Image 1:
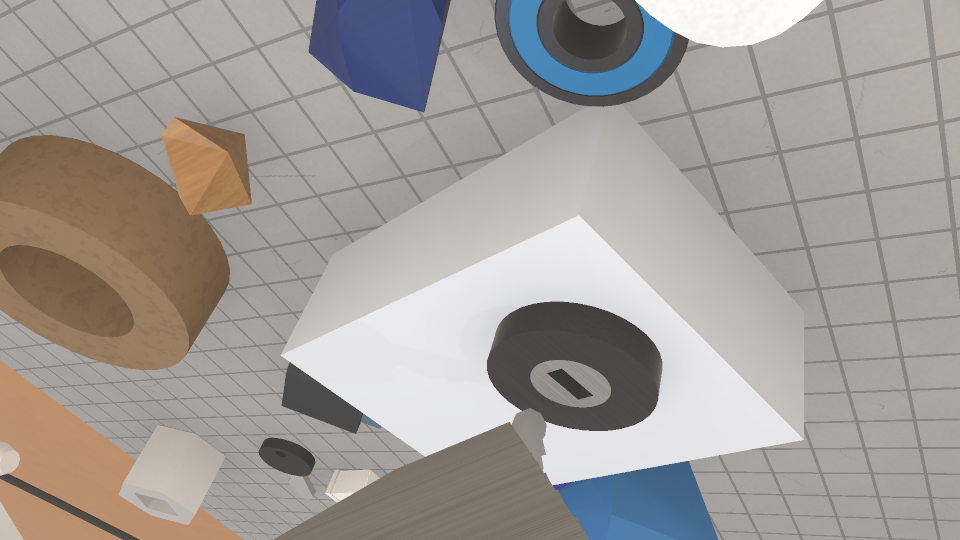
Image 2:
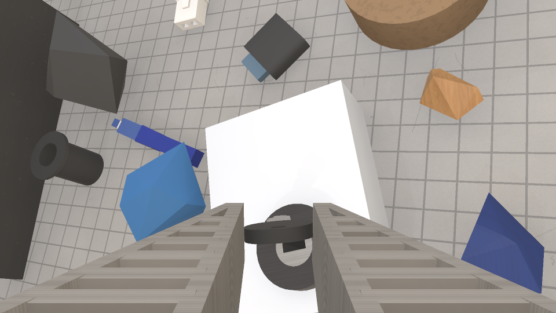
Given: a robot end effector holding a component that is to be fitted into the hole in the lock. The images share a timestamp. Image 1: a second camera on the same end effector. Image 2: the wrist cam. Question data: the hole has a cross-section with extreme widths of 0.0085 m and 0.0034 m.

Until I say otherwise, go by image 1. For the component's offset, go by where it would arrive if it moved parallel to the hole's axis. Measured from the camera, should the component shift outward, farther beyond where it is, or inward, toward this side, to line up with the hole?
Inward

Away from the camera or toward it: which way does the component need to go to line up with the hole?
toward

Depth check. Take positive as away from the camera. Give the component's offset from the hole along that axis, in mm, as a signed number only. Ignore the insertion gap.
+8.7

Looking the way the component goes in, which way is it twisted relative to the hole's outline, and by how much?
Clockwise, 7°

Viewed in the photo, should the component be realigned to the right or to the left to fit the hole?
Right

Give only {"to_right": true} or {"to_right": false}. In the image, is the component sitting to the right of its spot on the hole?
{"to_right": false}

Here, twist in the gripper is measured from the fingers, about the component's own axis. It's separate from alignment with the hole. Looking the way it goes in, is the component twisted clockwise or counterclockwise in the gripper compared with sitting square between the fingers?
It's twisted counterclockwise in the gripper.

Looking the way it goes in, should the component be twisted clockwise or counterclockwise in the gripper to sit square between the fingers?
It should be twisted clockwise in the gripper.

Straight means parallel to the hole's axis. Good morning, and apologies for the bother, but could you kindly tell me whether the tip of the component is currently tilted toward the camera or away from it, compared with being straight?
Away
